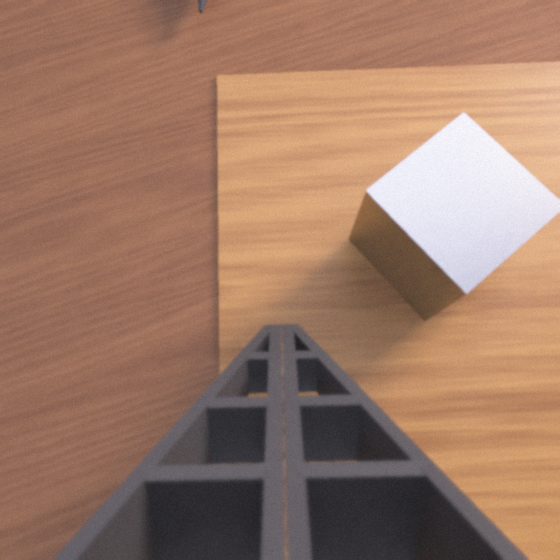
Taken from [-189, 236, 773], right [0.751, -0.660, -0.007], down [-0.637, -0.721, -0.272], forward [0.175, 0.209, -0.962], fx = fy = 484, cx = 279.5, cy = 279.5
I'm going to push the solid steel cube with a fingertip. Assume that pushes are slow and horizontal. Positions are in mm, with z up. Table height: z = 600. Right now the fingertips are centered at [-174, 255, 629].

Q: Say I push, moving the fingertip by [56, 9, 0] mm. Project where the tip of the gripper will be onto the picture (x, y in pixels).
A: [391, 199]

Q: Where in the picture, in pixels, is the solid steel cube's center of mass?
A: [443, 224]

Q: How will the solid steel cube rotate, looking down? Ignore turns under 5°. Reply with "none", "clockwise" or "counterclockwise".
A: clockwise

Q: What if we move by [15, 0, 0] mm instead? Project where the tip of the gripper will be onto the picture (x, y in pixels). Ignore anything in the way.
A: [318, 301]

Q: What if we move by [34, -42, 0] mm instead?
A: [460, 363]
